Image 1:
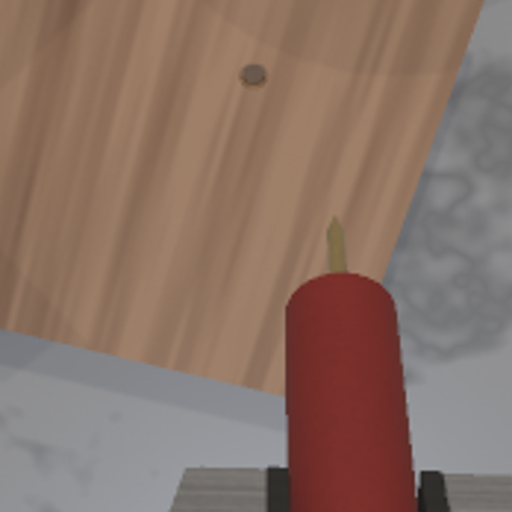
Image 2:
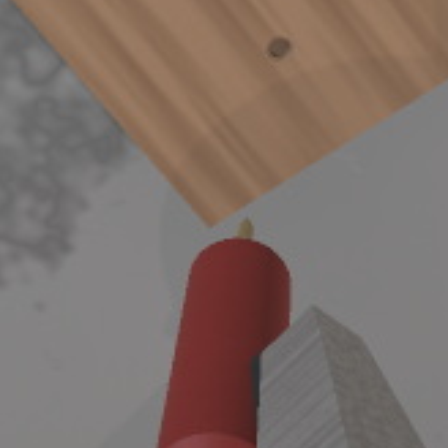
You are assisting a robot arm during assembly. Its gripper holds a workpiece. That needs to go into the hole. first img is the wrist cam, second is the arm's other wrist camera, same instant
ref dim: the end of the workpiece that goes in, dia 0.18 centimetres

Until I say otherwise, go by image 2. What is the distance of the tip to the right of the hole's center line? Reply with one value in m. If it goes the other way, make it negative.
-0.0074
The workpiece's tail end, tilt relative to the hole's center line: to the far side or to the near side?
near side
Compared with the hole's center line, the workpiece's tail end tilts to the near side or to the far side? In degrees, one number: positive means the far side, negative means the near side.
-6.4
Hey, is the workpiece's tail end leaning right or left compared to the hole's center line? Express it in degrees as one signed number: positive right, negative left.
-5.7
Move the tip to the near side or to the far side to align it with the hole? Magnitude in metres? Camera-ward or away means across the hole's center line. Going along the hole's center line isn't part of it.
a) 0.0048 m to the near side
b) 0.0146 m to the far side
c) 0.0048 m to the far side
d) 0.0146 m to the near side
a
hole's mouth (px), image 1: [253, 76]
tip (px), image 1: [334, 216]
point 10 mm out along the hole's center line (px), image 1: [253, 109]
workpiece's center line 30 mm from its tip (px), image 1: [347, 422]
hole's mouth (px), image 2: [280, 49]
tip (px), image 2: [247, 217]
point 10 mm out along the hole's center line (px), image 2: [287, 81]
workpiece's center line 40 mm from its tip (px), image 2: [224, 416]
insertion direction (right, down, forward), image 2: [0.03, -0.43, 0.90]
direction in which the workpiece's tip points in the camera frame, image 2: [0.15, -0.34, 0.93]
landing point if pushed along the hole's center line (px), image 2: [231, 89]
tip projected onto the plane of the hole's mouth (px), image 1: [323, 87]
